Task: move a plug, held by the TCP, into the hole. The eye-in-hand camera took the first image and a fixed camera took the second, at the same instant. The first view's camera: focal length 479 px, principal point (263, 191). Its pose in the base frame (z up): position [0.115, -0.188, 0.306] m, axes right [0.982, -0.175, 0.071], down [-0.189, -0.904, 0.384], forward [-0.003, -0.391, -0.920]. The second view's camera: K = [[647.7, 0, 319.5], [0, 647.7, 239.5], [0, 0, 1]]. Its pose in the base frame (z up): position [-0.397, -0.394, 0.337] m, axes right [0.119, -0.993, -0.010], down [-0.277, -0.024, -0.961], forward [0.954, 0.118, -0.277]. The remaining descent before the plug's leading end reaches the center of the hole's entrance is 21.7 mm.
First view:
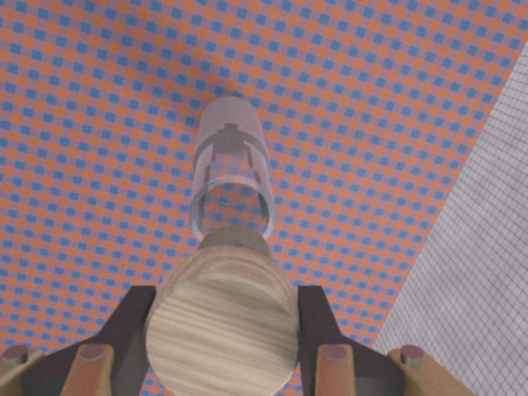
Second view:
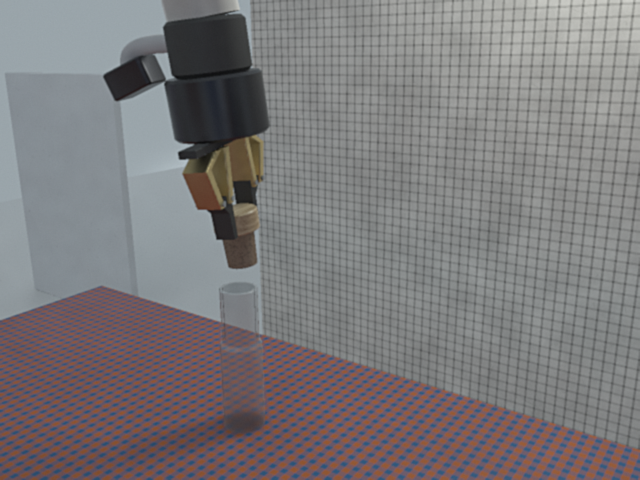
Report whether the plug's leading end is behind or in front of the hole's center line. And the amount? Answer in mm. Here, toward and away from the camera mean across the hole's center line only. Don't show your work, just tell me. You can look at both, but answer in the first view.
Behind, 5 mm
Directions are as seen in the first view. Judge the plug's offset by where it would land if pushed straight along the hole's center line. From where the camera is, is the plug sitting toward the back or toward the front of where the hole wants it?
back
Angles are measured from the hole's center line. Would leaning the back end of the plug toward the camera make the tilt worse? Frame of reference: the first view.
Yes
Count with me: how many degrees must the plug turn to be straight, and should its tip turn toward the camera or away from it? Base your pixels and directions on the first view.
5 degrees, toward the camera.
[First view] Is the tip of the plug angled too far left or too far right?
Too far right
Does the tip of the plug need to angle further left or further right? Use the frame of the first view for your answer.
Further left
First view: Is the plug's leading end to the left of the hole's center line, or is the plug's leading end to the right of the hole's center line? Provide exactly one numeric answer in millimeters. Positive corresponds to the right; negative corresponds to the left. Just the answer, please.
0
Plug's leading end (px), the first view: (233, 259)
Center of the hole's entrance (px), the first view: (232, 216)
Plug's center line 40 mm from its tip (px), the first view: (224, 331)
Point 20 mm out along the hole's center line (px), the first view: (233, 243)
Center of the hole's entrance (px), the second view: (238, 287)
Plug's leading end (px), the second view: (242, 263)
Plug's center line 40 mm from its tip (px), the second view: (235, 217)
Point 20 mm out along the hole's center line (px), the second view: (237, 265)
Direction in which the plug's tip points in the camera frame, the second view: [0.12, 0.94, 0.32]
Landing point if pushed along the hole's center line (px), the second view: (243, 288)
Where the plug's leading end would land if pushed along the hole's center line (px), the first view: (233, 229)
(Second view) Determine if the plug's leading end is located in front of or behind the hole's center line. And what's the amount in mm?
In front, 2 mm
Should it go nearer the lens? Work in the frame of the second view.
No
